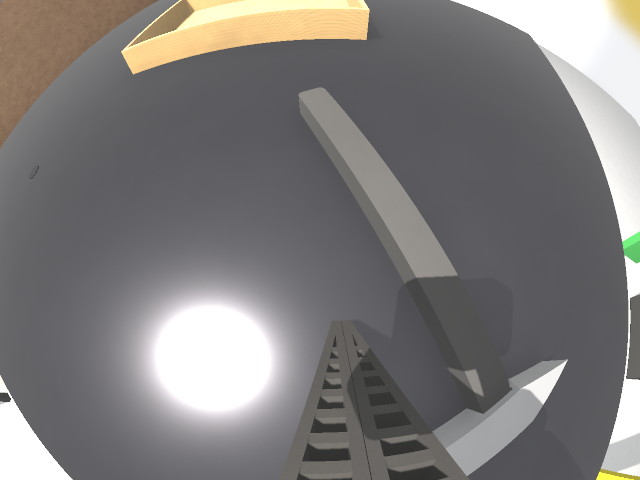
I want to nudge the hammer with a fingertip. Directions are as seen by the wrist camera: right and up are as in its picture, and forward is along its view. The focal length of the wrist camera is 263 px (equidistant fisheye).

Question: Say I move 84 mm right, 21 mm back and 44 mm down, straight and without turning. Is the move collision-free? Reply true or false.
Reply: false

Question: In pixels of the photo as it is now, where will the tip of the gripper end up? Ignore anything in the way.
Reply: (498, 400)

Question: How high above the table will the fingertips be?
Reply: 12 mm

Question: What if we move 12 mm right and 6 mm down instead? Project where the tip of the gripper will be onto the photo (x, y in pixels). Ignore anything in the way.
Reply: (365, 336)
